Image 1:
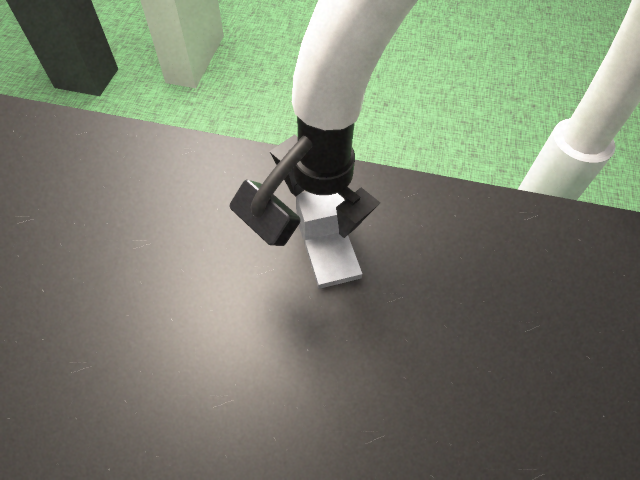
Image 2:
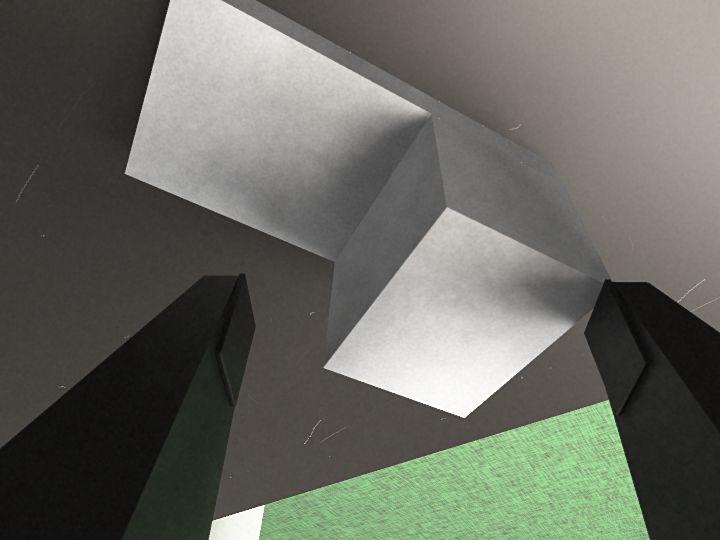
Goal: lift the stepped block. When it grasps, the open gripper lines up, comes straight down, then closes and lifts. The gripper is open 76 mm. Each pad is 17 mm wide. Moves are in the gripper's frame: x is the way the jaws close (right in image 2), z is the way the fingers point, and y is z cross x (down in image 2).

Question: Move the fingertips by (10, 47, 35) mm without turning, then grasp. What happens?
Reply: It slips out as the fingers close.

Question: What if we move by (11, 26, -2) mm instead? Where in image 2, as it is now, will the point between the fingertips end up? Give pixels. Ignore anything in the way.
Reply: (457, 382)

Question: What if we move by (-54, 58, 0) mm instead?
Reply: (225, 440)

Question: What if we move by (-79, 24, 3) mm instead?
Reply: (112, 356)

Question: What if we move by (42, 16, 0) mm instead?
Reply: (592, 354)

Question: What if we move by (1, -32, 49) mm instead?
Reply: (423, 78)

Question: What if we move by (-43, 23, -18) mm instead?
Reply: (230, 429)

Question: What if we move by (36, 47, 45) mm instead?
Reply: (507, 311)
